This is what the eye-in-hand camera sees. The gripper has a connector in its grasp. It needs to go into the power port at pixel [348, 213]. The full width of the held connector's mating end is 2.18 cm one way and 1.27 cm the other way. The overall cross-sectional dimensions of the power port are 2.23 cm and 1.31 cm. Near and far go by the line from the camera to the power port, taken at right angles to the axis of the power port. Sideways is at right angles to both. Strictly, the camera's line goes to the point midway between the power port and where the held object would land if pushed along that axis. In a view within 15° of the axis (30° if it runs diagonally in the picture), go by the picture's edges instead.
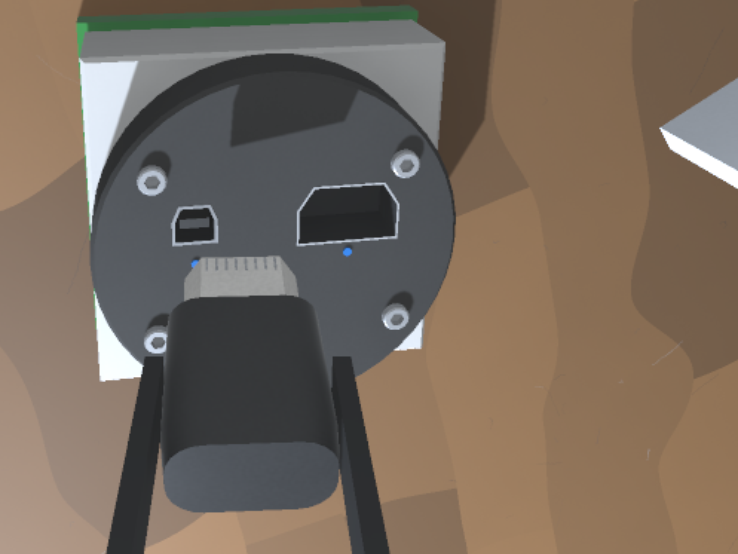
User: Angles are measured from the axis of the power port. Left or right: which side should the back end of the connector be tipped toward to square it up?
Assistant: Right
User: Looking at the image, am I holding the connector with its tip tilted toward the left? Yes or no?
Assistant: No
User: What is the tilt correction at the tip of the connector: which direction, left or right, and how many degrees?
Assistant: Left, 8°
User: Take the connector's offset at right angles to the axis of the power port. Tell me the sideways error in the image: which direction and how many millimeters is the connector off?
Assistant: Left, 26.3 mm
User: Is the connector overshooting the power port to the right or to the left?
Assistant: left
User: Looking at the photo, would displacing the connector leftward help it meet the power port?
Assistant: No
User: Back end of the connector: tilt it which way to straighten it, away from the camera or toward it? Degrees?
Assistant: Toward the camera, 5°
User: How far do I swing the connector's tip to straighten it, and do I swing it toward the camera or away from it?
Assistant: 5°, away from the camera
